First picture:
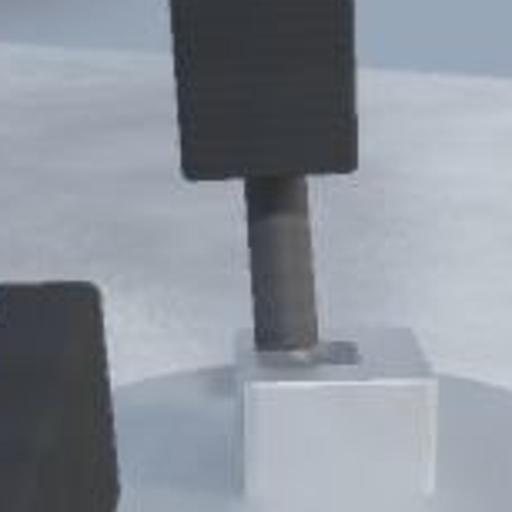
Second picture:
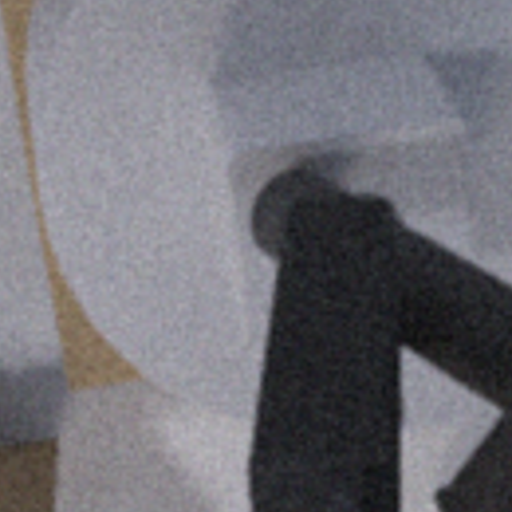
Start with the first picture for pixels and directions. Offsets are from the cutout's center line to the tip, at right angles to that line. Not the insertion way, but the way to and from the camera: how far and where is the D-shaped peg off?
7.1 mm too close to the camera
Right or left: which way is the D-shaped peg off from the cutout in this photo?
It's off to the left.
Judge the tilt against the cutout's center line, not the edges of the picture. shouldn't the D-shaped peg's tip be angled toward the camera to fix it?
no
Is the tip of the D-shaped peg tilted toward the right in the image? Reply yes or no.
yes
